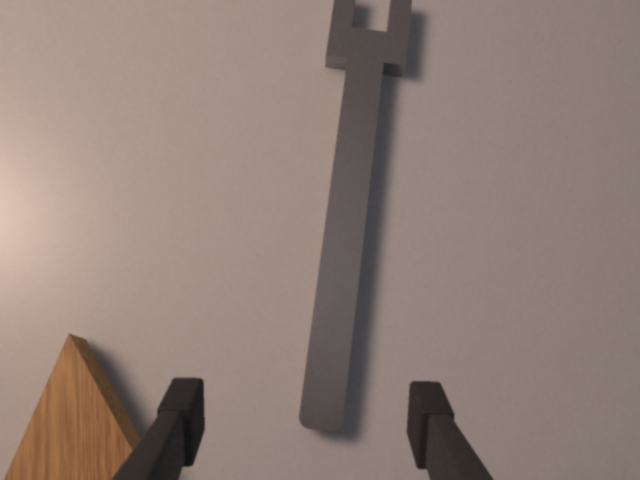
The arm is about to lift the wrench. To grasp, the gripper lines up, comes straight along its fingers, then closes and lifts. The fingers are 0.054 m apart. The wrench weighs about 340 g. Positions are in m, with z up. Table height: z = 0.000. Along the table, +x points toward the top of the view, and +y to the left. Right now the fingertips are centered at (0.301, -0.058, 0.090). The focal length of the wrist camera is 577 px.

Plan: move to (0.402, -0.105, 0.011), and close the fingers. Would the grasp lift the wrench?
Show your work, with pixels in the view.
Open fingertips: (351, 173) and (471, 176)
Their height above the table: 0.011 m
Way in: a finger hits the wrench at (348, 191).
Answer: No.

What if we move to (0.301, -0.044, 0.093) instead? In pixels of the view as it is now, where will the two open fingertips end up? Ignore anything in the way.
(147, 404) and (354, 407)

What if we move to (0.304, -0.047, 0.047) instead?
(194, 396) and (353, 398)
